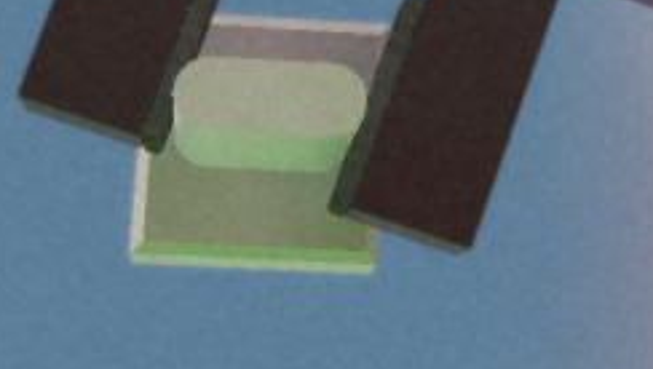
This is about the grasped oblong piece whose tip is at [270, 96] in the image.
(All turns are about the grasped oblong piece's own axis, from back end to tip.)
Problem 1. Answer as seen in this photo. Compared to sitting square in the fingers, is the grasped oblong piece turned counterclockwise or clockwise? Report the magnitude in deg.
counterclockwise, 15.8°
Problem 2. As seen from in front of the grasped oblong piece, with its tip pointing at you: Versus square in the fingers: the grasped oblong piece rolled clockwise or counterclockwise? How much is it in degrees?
counterclockwise, 15.8°
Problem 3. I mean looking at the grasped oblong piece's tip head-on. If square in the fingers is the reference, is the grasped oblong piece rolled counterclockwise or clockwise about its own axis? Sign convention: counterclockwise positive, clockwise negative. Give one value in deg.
+15.8
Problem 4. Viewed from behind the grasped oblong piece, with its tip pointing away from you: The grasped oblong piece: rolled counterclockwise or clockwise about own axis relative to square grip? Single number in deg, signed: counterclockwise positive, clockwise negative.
-15.8
